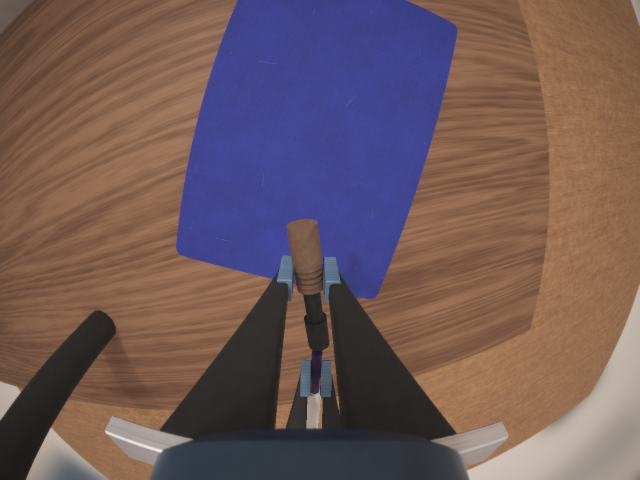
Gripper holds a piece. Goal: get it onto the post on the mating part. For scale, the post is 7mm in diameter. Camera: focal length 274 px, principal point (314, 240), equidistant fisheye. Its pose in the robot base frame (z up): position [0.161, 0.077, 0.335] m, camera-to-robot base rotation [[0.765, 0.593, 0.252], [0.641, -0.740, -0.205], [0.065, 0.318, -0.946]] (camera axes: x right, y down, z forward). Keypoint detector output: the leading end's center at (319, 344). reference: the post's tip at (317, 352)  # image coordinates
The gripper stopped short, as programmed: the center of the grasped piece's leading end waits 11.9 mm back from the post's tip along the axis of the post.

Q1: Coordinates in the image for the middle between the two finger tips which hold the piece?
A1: (308, 266)

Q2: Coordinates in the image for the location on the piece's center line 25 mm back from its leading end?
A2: (314, 312)

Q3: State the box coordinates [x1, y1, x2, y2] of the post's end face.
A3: [311, 348, 322, 356]

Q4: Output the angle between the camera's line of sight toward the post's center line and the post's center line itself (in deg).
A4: 44

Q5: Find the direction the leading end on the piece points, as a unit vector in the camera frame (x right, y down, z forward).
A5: [0.11, 0.92, 0.37]

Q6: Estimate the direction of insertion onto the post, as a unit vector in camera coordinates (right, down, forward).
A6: [-0.04, 0.92, 0.38]

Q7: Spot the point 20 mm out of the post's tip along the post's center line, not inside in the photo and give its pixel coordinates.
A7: (318, 329)

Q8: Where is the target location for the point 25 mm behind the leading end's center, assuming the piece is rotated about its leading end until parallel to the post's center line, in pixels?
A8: (321, 312)

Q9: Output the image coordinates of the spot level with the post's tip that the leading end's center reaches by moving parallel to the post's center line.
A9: (318, 357)

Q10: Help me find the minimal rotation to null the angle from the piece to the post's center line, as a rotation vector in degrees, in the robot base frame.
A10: [0, 1, -9]

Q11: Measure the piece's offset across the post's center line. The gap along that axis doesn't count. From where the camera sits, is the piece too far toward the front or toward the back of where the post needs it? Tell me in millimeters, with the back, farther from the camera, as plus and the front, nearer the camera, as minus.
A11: -4.1 mm

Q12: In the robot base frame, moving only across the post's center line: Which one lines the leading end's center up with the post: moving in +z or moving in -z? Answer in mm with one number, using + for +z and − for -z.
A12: -4.2

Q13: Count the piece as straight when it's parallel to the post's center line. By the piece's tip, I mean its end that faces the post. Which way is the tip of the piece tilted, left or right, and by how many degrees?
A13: Right, 9 degrees

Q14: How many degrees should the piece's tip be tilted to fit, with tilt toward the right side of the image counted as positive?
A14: -9°

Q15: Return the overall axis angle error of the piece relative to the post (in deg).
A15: 9
